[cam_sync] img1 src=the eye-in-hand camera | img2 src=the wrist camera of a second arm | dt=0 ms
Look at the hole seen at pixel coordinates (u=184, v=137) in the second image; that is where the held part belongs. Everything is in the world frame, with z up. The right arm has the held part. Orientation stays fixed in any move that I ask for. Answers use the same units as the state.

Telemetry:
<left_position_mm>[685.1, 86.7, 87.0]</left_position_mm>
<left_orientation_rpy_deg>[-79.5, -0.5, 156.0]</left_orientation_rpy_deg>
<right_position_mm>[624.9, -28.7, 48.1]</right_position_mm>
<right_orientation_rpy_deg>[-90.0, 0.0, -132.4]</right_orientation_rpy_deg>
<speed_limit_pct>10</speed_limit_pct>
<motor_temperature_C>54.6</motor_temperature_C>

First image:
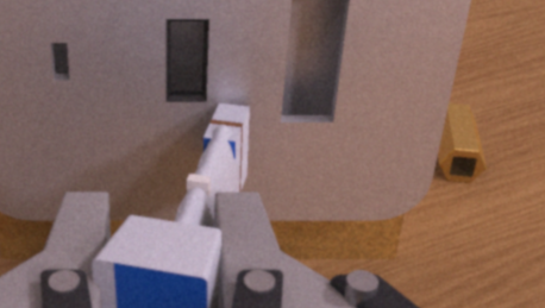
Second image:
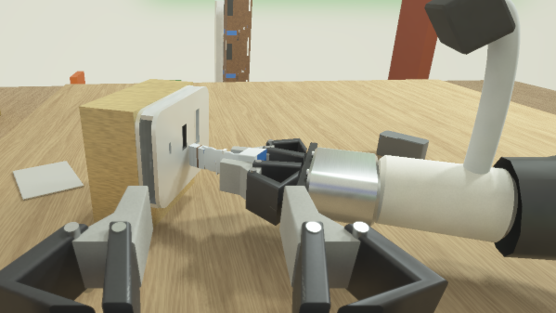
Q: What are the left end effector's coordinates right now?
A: [685.1, 86.7, 87.0]
